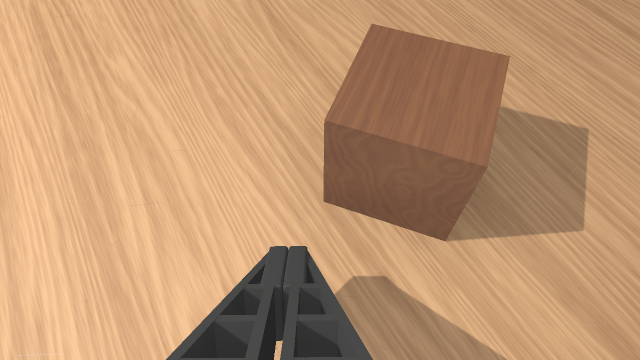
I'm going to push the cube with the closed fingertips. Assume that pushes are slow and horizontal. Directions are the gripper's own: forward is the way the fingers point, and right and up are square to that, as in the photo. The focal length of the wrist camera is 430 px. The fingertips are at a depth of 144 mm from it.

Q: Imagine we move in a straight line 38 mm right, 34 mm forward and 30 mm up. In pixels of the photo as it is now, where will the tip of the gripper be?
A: (389, 159)

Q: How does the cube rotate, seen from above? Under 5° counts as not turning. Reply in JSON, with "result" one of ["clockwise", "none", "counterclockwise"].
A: {"result": "none"}

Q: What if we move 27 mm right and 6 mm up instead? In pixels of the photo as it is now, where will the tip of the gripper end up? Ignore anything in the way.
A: (371, 252)

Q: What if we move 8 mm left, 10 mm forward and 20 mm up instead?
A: (266, 205)
